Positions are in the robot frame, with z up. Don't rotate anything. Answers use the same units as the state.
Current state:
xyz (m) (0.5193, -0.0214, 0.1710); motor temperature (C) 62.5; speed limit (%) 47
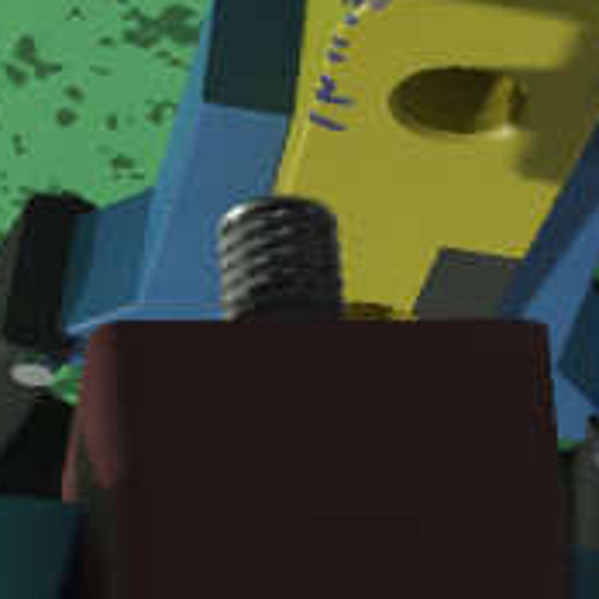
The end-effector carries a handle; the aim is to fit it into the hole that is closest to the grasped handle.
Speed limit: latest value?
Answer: 47%
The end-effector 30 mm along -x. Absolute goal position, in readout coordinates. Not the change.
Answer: (0.4893, -0.0214, 0.1710)
